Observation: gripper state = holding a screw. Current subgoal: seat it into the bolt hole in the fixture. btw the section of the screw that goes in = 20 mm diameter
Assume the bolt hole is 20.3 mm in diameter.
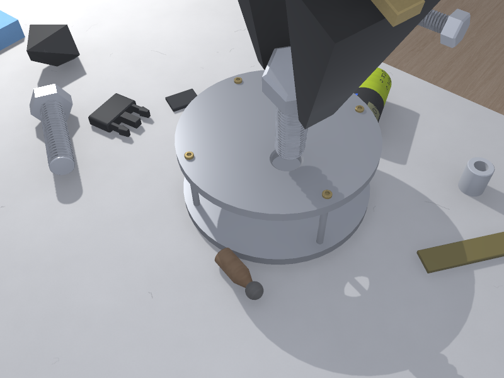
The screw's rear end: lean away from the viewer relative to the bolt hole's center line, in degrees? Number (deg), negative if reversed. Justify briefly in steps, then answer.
Tip at (289, 147)
50 mm back along its center line: (293, 108)
If it were straight, that would be at (293, 85)
The difference has a component of 18.9 px toward the viewer
At about 1.13 px/mm, that's 18.9 / 1.13 = 16.7 mm
Its rear end leans asin(16.7 / 50) = 20° that way, so its tip points away from the viewer
Answer: -20
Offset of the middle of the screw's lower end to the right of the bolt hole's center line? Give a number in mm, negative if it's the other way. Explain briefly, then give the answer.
Tip at (289, 147), bolt hole at (286, 158)
Gap along the axis ≈ 10.1 mm
Pushed straight in, it lands at (289, 157)
Its miss has a component of 2.3 px to the right
Scale that way ≈ 1.5 px/mm
Offset = 2.3 / 1.5 = 1.5 mm
Answer: +1.5
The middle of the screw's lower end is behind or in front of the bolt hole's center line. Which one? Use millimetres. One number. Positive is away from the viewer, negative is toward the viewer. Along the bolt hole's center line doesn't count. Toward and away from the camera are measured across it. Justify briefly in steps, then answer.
Tip at (289, 147), bolt hole at (286, 158)
Gap along the axis ≈ 10.1 mm
Pushed straight in, it lands at (289, 157)
Its miss has a component of 1.1 px away from the viewer
Scale that way ≈ 1.08 px/mm
Offset = 1.1 / 1.08 = 1.0 mm
Answer: +1.0
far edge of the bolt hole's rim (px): (287, 148)
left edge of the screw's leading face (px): (275, 146)
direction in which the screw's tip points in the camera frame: [0.02, 0.35, 0.94]
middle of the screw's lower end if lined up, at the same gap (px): (287, 148)
